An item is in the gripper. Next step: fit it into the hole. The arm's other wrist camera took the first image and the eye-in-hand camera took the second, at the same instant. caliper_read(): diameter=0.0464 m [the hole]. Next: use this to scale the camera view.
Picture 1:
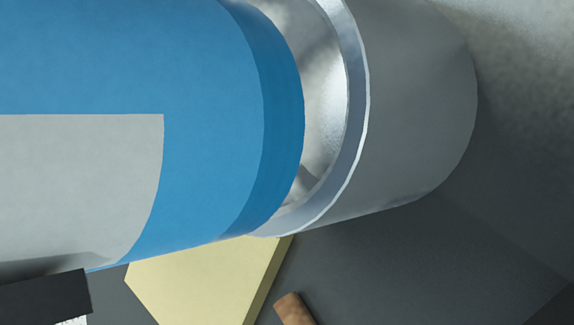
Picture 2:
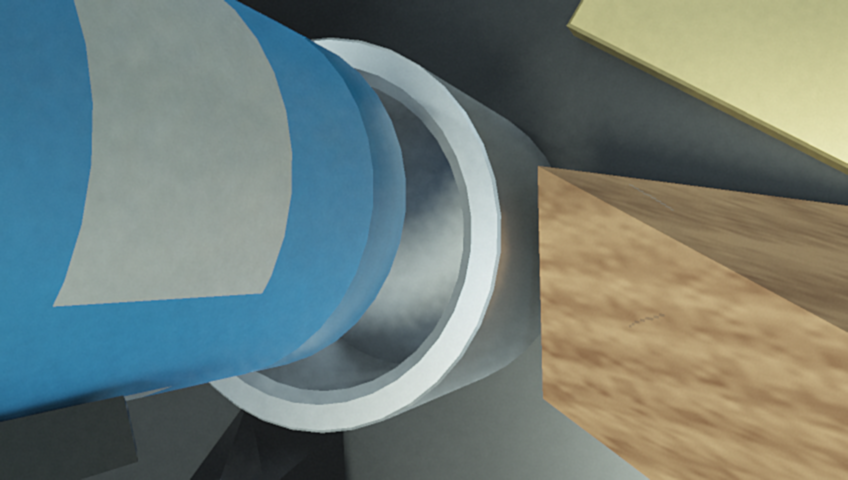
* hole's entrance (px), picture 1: [248, 99]
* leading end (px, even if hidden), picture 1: [220, 119]
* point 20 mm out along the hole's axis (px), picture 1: [170, 97]
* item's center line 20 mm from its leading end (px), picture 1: [129, 120]
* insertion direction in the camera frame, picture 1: [0.66, -0.07, 0.75]
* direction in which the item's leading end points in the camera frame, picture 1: [0.66, -0.06, 0.75]
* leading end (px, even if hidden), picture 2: [259, 200]
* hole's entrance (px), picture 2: [310, 233]
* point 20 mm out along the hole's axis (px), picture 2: [230, 227]
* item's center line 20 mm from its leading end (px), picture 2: [163, 188]
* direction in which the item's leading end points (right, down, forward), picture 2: [0.37, 0.03, 0.93]
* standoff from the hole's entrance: 10.1 mm
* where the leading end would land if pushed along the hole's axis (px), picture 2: [297, 205]
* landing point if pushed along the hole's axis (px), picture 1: [257, 118]
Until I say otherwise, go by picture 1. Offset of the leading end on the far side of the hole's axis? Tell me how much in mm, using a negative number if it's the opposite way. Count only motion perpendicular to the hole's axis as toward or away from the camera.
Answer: -2.4
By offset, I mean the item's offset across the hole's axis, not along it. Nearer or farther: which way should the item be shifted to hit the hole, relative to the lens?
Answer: Farther
